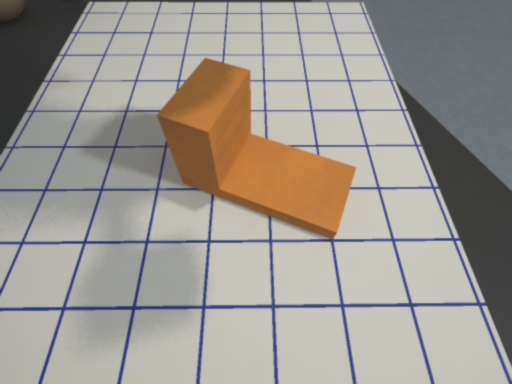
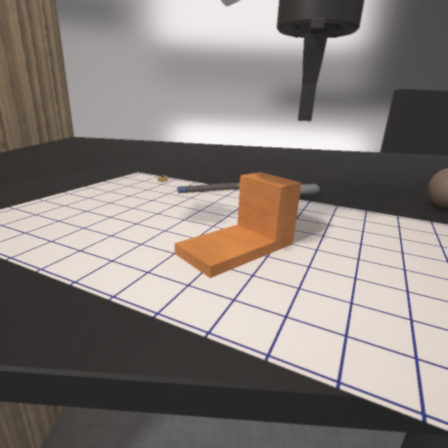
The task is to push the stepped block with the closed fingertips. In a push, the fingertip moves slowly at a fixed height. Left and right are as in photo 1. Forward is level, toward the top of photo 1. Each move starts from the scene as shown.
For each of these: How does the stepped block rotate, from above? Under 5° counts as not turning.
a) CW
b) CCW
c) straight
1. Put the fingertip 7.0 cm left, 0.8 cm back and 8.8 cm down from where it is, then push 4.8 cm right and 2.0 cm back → c
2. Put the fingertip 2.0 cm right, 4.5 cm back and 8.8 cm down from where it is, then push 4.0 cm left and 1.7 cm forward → c
